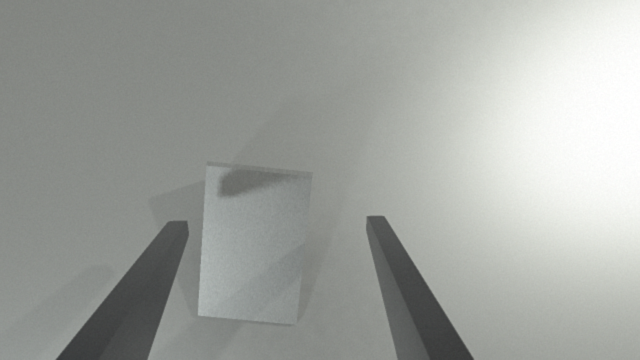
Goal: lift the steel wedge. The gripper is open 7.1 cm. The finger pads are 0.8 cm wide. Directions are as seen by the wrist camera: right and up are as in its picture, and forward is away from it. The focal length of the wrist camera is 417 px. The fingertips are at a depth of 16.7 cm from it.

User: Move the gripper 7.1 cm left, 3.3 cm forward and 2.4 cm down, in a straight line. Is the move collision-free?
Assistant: No
